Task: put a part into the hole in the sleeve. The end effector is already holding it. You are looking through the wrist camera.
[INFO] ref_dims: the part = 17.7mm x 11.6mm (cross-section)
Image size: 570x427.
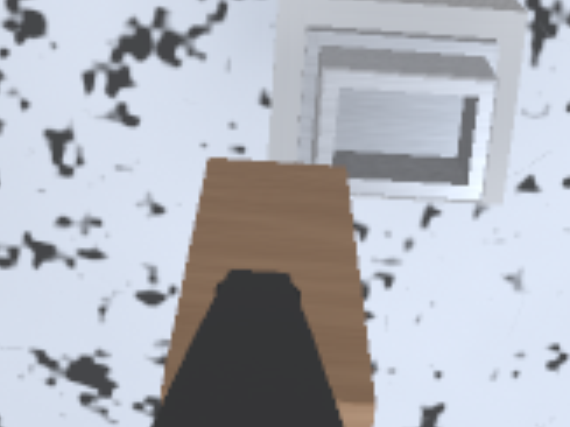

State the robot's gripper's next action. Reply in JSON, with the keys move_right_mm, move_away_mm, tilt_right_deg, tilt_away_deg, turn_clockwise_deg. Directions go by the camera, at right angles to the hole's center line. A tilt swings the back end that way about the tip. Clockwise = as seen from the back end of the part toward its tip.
{"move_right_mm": 18.2, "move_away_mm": -3.2, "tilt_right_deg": 0, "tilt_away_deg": 0, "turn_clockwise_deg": 0}
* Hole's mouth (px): (404, 137)
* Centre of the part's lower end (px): (274, 203)
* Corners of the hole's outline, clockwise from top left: (339, 87), (478, 96), (467, 185), (331, 177)
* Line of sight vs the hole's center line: 20 degrees
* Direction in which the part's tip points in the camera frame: [-0.03, -0.25, 0.97]
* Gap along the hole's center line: 11 mm
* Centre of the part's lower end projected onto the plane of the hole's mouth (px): (275, 173)
